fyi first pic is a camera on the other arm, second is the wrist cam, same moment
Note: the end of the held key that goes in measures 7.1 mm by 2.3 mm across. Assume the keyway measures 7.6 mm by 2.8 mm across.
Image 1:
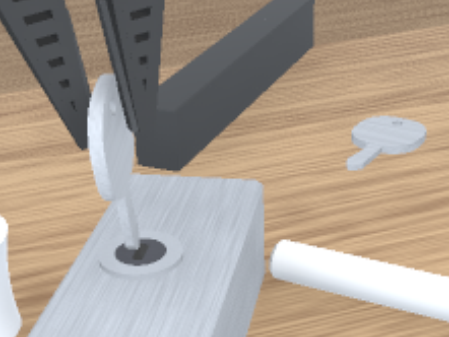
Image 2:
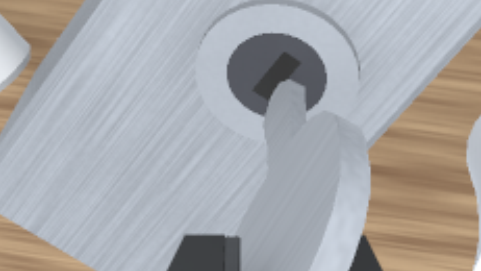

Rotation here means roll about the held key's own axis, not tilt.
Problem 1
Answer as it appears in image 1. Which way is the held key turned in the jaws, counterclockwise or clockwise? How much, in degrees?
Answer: Clockwise, 30°
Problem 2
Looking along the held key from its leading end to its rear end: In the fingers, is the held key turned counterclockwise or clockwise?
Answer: Counterclockwise
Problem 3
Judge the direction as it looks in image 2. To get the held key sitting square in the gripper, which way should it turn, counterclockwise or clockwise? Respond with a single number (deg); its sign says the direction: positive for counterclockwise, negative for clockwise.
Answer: 30
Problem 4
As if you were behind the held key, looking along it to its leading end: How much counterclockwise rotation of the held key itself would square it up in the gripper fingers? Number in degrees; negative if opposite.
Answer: 30
